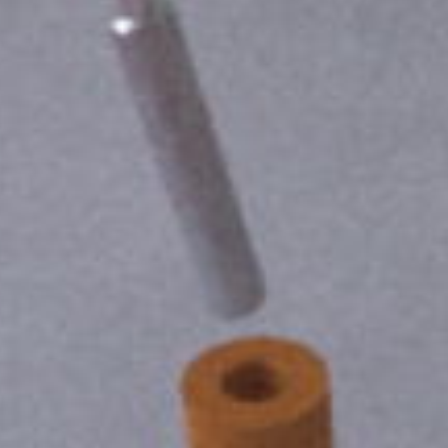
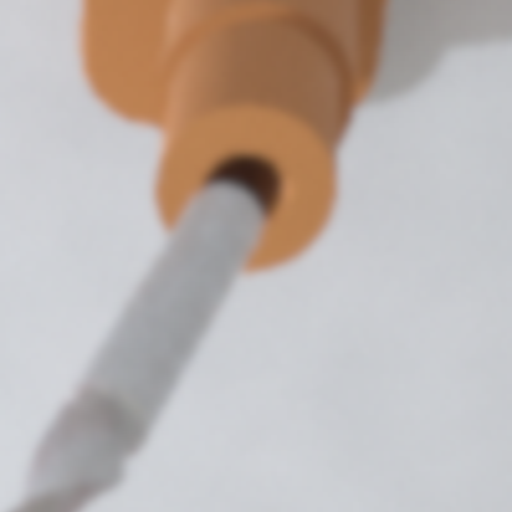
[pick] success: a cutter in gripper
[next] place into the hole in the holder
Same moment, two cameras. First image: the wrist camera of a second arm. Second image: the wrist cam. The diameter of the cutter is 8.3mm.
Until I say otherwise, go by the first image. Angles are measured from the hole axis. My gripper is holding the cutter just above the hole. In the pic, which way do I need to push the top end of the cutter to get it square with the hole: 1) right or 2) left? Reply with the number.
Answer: 1
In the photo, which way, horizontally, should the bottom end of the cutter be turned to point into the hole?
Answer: Left
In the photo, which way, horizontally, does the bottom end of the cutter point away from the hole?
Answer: Right
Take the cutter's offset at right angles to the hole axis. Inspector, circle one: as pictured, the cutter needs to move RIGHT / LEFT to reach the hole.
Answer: Right
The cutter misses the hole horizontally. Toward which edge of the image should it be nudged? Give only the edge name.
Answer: right
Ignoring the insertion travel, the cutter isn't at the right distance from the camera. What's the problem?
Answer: It's too far from the camera.
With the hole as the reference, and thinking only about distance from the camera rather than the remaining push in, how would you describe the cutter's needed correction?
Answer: Closer to the camera
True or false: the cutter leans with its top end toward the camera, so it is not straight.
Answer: False
